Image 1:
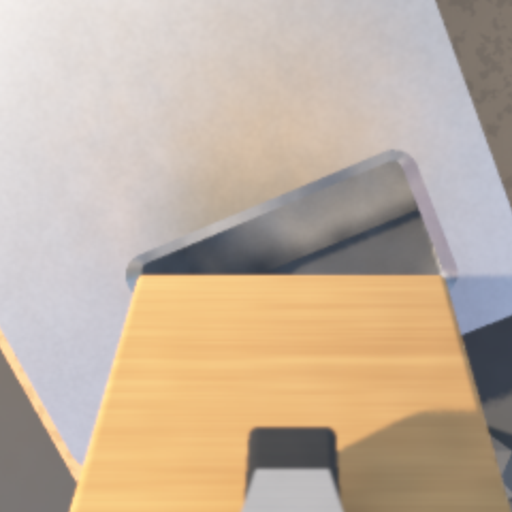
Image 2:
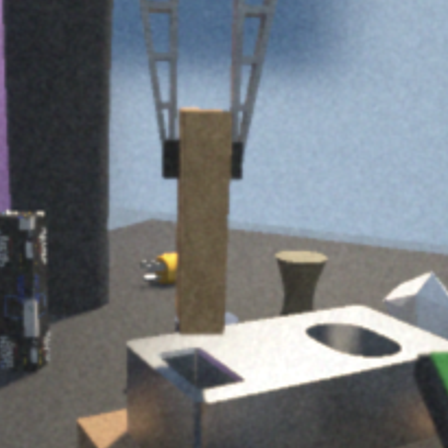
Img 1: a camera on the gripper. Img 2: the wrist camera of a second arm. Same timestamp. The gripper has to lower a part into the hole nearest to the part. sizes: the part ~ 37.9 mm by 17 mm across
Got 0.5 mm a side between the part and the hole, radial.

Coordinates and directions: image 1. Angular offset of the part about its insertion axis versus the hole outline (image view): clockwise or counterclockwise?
clockwise
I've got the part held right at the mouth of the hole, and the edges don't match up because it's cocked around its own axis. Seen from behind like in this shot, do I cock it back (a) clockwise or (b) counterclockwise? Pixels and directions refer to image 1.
b
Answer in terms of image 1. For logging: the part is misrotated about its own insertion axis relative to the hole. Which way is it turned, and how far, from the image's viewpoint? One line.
clockwise 23 degrees
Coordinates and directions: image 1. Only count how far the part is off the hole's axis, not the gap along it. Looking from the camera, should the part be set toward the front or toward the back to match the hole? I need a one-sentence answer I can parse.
It should be set toward the front.
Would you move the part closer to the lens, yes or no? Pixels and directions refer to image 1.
Yes
